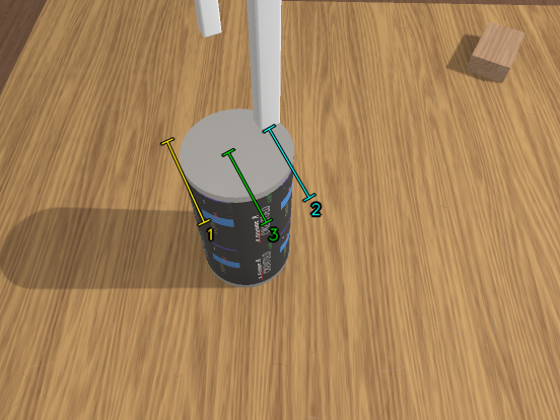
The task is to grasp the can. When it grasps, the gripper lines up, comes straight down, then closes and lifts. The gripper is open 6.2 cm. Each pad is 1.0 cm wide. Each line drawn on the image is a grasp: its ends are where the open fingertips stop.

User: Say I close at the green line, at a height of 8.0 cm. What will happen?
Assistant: A finger hits the can on the way in.
